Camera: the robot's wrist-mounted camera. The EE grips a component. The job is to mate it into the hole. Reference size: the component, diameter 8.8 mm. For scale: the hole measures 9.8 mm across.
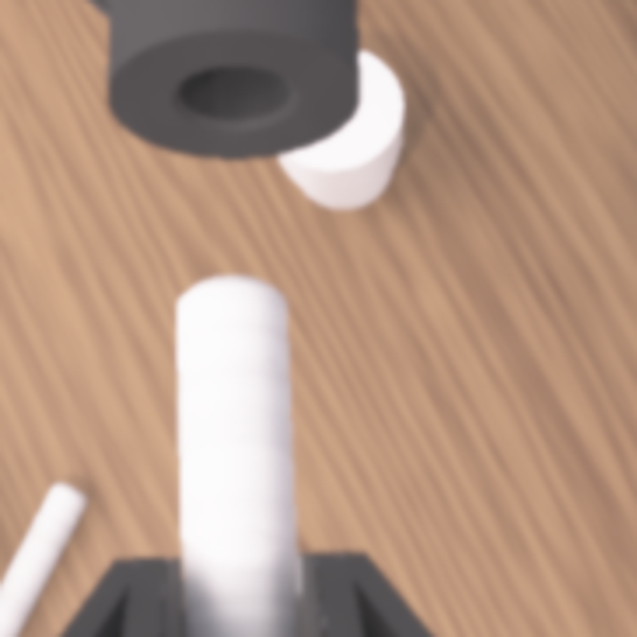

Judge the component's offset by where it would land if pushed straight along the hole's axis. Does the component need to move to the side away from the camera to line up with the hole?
Yes
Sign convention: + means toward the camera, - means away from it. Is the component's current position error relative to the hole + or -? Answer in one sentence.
The error is +.
